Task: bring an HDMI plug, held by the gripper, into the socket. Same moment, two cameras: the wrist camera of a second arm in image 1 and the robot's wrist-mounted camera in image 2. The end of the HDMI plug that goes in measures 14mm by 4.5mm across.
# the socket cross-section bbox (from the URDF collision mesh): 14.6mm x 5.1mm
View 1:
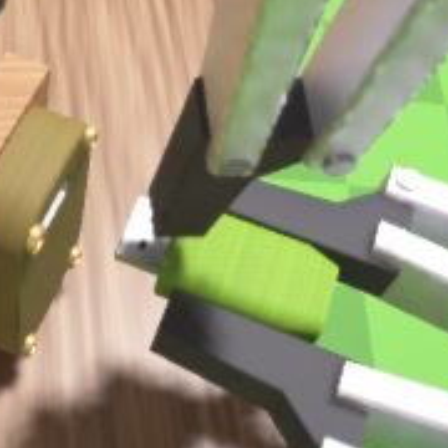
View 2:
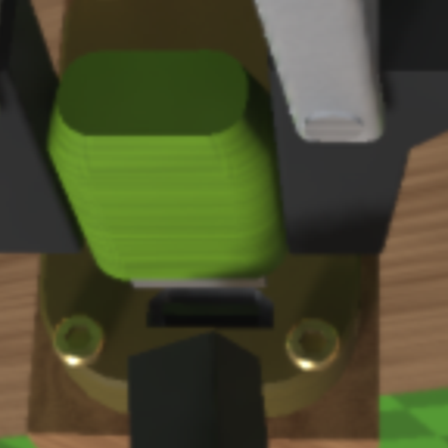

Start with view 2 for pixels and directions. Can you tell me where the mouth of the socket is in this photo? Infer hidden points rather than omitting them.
x=210, y=307

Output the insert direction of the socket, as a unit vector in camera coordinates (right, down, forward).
[-0.03, 0.43, 0.90]

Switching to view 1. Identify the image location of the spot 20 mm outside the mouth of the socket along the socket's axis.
x=149, y=241

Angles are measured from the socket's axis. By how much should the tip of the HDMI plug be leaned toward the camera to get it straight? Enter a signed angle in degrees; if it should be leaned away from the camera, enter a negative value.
-3°

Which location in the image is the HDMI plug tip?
x=125, y=229

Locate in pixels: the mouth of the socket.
x=56, y=204

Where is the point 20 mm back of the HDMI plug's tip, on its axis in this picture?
x=224, y=267

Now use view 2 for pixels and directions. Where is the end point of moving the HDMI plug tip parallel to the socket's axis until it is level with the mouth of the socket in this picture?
x=209, y=313

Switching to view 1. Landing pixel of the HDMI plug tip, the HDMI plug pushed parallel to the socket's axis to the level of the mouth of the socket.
x=56, y=202

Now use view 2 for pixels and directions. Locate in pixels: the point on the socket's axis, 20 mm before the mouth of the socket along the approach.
x=197, y=244

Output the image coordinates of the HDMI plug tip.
x=200, y=268

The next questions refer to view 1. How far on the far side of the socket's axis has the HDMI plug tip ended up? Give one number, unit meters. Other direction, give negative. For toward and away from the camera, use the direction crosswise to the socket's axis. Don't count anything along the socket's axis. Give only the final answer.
-0.0006

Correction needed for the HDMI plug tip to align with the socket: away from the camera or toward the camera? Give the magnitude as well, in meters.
Away, 0.0006 m

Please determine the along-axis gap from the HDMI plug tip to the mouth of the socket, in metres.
0.0148 m

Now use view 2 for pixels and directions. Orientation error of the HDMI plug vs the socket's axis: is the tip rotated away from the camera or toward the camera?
Toward

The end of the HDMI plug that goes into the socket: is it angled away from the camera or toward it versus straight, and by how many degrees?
Toward the camera, 2°

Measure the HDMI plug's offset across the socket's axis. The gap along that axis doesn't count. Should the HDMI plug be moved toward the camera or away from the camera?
away from the camera

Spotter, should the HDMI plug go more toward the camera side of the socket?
No
